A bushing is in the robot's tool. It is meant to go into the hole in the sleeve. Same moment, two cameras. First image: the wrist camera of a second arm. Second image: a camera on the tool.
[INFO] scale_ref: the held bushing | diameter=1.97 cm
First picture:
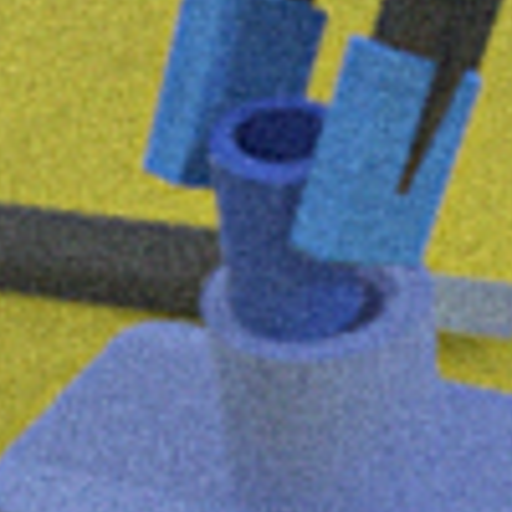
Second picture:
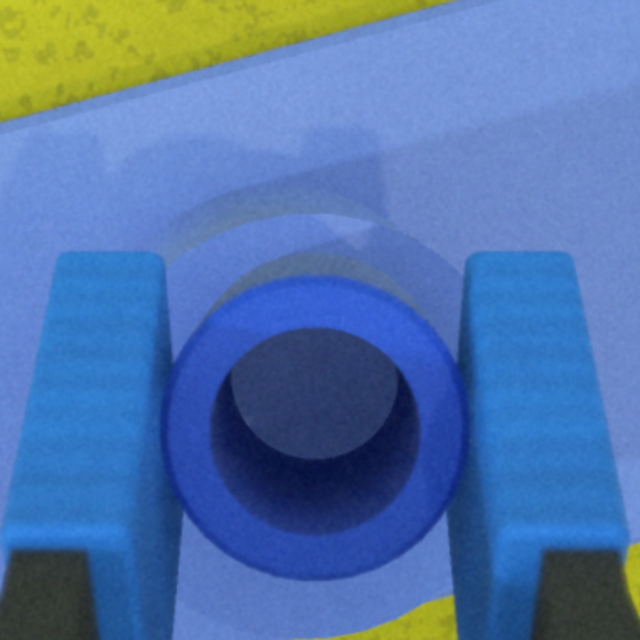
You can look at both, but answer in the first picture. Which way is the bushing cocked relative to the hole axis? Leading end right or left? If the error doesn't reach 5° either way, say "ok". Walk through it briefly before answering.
Leading end at (294, 300)
20 mm back along its center line: (285, 178)
If it were straight, that would be at (279, 170)
The difference has a component of 4.4 px right
At about 7.25 px/mm, that's 4.4 / 7.25 = 0.6 mm
Its back end leans asin(0.6 / 20) = 2° that way, so its leading end points left
Answer: ok
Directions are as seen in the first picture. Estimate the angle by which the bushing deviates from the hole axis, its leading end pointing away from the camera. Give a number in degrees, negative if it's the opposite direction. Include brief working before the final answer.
Leading end at (294, 300)
20 mm back along its center line: (285, 178)
If it were straight, that would be at (279, 170)
The difference has a component of 7.9 px towards the camera
At about 3.56 px/mm, that's 7.9 / 3.56 = 2.2 mm
Its back end leans asin(2.2 / 20) = 6° that way, so its leading end points away from the camera
Answer: 6
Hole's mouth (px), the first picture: (317, 293)
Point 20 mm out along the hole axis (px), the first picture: (305, 165)
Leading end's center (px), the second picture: (314, 376)
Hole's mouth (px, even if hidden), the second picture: (309, 433)
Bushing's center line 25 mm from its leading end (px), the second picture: (314, 428)
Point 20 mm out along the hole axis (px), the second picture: (337, 499)
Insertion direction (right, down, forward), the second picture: [-0.10, -0.25, 0.96]
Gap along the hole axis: 1.3 mm
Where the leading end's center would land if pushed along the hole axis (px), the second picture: (313, 373)
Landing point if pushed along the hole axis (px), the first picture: (295, 307)
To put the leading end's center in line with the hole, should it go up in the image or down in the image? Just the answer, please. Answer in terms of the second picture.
Down
